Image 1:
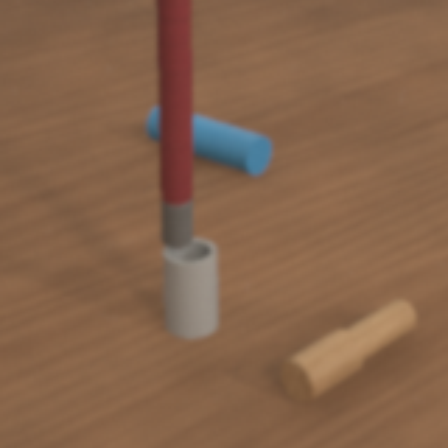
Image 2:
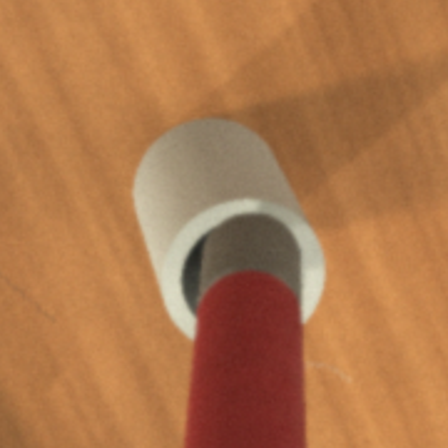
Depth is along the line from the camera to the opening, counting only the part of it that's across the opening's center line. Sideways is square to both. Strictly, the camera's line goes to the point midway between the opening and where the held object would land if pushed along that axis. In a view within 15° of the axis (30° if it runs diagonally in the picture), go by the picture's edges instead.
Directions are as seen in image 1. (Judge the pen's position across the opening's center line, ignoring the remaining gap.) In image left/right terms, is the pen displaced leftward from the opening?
Yes

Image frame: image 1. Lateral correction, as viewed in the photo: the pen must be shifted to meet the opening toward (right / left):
Right

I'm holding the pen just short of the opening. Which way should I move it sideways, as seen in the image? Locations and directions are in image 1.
Right.

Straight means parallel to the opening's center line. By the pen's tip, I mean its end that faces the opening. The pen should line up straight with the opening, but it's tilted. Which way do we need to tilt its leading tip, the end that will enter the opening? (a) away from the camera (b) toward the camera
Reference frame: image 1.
b

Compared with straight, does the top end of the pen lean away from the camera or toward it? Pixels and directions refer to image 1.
toward

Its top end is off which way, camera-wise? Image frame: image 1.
Toward the camera.

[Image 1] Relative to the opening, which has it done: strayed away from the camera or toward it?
toward

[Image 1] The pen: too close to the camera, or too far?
Too close

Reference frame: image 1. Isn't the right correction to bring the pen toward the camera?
No
